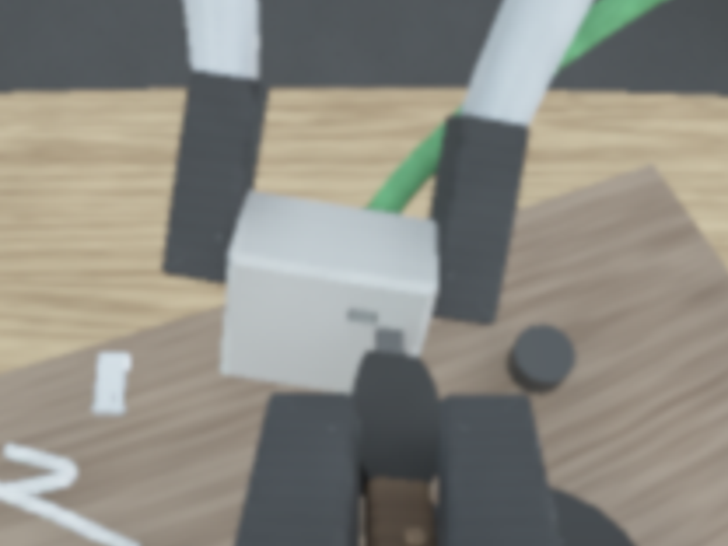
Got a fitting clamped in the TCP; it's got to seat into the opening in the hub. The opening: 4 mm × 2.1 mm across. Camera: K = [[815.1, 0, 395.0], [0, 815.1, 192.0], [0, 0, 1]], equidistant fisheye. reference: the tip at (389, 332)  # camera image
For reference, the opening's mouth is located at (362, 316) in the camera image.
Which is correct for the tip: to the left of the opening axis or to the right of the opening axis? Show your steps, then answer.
Tip at (389, 332), opening at (362, 316)
Gap along the axis ≈ 2.0 mm
Pushed straight in, it lands at (389, 322)
Its miss has a component of 27.0 px to the right
Scale that way ≈ 7.87 px/mm
Offset = 27.0 / 7.87 = 3.4 mm
Answer: Right
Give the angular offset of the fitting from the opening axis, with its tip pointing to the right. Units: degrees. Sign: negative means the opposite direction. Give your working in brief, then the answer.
Tip at (389, 332)
30 mm back along its center line: (399, 529)
If it were straight, that would be at (384, 527)
The difference has a component of 15.3 px to the right
At about 10.19 px/mm, that's 15.3 / 10.19 = 1.5 mm
Its tail end leans asin(1.5 / 30) = 3° that way, so its tip points to the left
Answer: -3
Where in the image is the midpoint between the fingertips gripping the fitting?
(398, 464)
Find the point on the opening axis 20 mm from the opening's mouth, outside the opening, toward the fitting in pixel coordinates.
(354, 432)
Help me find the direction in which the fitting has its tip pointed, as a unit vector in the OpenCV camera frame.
[-0.04, -0.52, 0.86]
